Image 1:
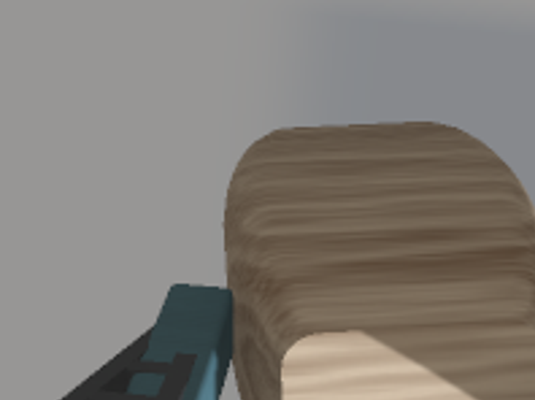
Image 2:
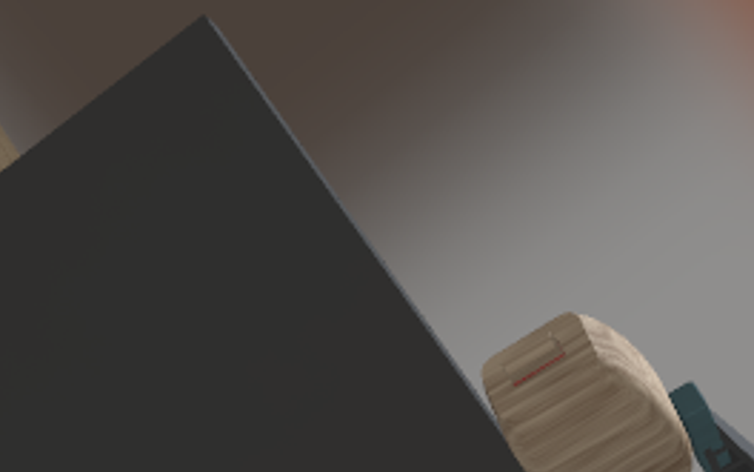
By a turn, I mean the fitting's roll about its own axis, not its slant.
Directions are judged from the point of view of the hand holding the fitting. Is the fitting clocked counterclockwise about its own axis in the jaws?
yes

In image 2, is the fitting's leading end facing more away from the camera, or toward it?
toward

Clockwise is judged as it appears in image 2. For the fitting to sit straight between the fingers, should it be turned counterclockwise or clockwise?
counterclockwise
